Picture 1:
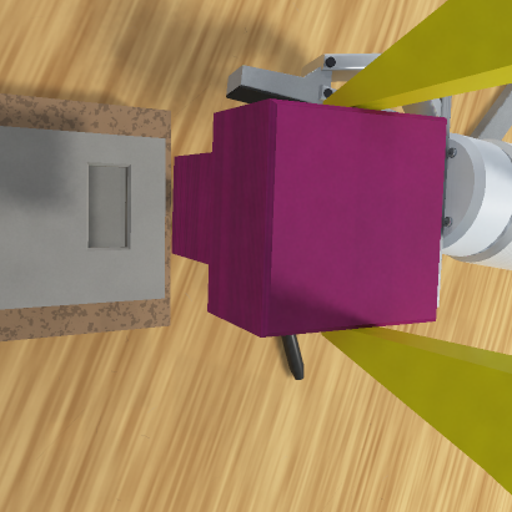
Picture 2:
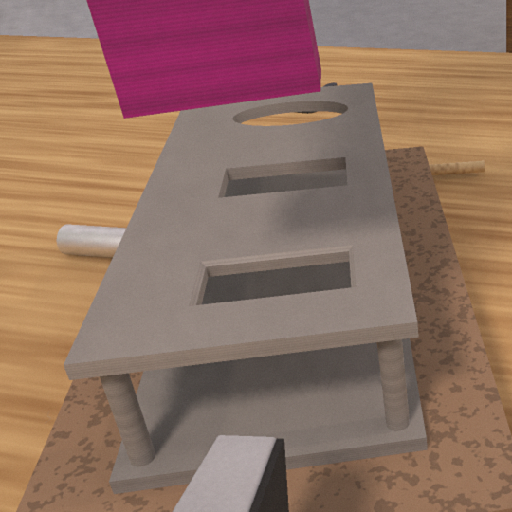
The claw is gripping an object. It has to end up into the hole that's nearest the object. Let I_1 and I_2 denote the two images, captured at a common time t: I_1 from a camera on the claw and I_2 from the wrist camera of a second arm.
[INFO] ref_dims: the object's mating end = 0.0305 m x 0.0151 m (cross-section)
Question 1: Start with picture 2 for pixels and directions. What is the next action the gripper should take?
Tilt the object's back end 2.6° right and 3.9° toward the camera, pivoting on its tip. Shift the object 2.0 mm right and 13.2 mm away from the camera. Then slide it straight in.
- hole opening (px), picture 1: (109, 206)
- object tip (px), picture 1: (194, 205)
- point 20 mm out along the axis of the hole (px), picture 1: (128, 206)
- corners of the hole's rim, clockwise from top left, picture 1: (89, 164), (128, 166), (128, 247), (89, 248)
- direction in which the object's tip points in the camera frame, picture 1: [-0.40, -0.06, 0.91]
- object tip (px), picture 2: (229, 92)
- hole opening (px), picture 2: (275, 273)
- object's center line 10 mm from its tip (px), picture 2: (213, 30)
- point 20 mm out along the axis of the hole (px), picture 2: (259, 188)
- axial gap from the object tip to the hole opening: 43.9 mm
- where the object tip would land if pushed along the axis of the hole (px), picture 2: (272, 309)
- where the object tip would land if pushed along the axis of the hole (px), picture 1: (141, 207)
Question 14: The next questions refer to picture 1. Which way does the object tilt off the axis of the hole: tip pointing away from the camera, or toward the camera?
away
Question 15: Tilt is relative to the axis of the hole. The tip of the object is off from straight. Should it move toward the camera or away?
toward
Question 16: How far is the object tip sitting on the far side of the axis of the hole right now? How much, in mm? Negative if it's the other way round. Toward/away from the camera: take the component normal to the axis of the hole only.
13.3
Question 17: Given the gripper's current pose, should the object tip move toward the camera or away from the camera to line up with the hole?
toward
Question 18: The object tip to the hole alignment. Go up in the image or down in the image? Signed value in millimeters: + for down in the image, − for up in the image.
-0.7
